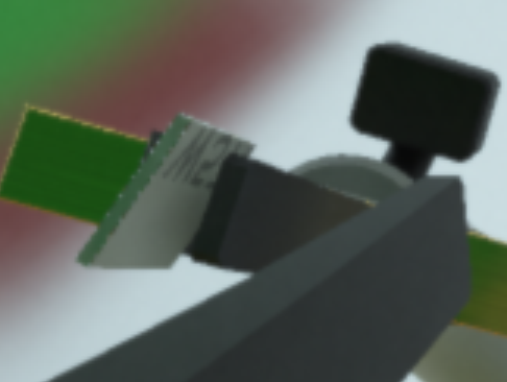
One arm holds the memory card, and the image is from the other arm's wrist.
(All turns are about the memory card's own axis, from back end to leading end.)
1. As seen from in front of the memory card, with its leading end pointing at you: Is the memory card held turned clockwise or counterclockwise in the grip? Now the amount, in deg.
16.0° clockwise
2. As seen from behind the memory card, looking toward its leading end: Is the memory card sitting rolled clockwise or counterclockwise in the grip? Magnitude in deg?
16.0° counterclockwise
